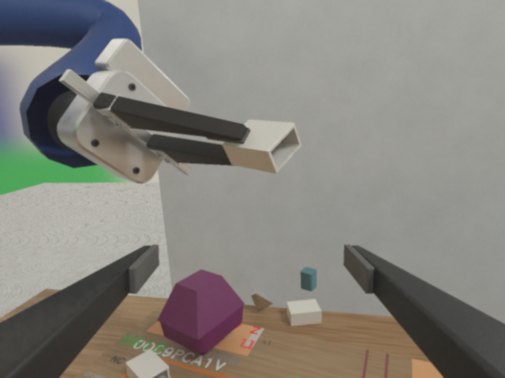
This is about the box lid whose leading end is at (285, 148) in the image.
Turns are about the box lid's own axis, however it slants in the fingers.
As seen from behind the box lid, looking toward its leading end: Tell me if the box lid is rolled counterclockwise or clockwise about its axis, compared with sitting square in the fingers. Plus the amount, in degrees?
20° counterclockwise
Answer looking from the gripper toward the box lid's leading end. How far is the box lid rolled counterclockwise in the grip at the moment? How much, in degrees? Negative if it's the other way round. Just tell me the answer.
20
